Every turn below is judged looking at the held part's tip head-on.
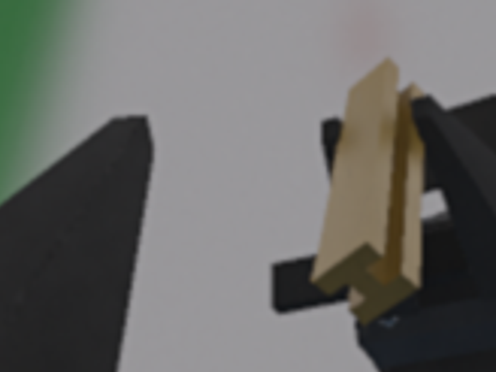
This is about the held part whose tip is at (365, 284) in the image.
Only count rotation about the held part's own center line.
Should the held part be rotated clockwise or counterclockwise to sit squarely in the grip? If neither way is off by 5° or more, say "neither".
clockwise
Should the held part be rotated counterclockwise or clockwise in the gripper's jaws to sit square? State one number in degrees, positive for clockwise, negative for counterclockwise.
27
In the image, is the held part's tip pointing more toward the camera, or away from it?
toward
